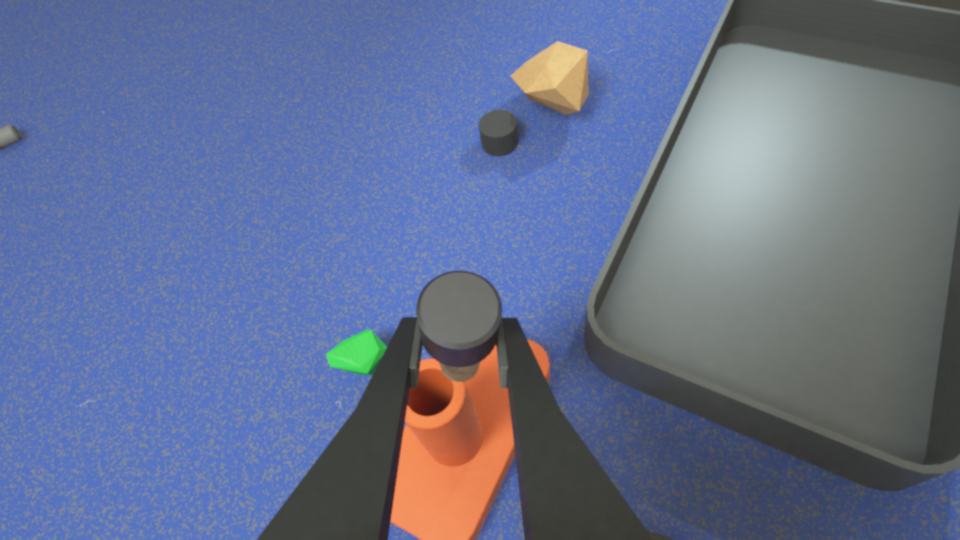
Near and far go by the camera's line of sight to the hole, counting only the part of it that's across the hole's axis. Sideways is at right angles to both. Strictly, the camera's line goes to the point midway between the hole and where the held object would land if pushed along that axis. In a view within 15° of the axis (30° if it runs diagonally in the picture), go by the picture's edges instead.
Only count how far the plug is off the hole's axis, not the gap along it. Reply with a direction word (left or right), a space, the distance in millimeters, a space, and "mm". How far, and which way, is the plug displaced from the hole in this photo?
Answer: right 11.4 mm

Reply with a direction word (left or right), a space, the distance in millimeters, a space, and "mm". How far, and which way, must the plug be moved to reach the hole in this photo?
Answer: left 11.4 mm

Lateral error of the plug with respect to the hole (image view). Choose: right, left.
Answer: Right

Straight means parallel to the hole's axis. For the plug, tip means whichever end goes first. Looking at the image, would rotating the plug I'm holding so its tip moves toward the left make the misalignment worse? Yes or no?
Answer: Yes

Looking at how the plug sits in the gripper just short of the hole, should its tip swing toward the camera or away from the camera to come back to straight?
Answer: Its tip should swing 6° toward the camera.

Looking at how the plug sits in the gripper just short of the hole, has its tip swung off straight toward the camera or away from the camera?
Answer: Its tip has swung 6° away from the camera.
